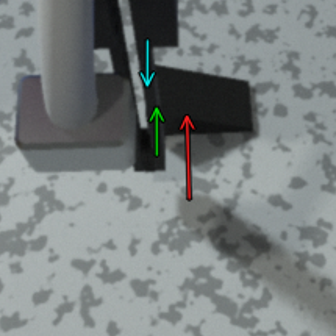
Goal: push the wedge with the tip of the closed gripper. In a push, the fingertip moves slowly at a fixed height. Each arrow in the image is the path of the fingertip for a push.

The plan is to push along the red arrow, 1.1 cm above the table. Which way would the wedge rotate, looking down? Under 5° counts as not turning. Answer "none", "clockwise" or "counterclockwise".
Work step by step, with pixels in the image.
The push goes from [189, 198] to [186, 116].
In the image, it goes mostly up.
The center of mass is at [186, 102].
The push's line passes through the center of mass.
Pushing up, through the center of mass, slides it with almost no turn.
Answer: none
